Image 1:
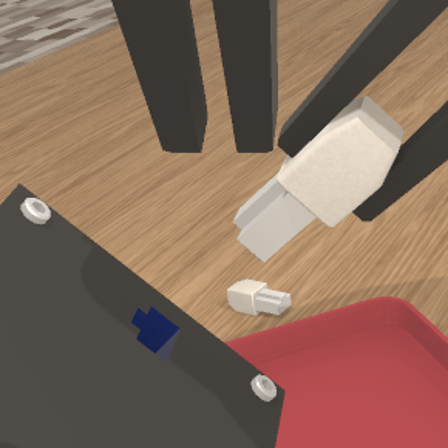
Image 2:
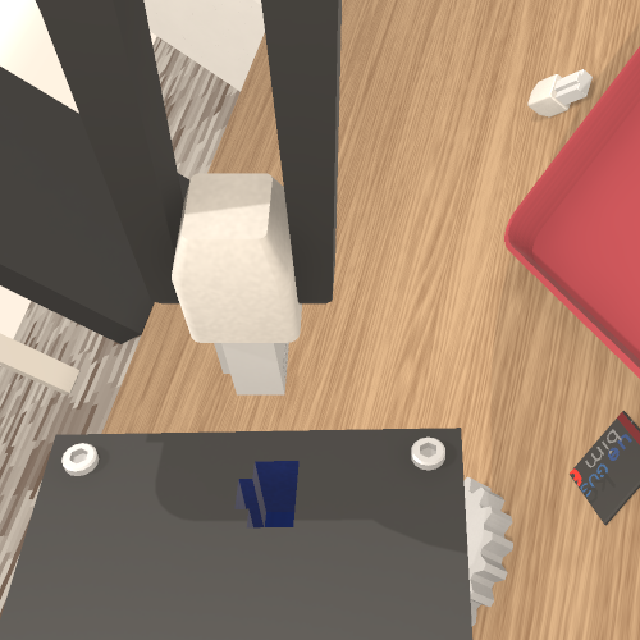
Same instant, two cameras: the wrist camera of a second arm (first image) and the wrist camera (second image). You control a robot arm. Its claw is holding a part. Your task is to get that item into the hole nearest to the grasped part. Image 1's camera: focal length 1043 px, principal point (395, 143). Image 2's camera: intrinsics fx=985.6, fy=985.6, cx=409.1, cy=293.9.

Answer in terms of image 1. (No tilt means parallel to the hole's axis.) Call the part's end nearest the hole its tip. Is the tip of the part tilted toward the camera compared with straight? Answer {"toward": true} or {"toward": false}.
{"toward": false}
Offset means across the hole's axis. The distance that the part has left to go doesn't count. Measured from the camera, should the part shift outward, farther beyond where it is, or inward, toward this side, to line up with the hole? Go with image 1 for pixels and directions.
Inward
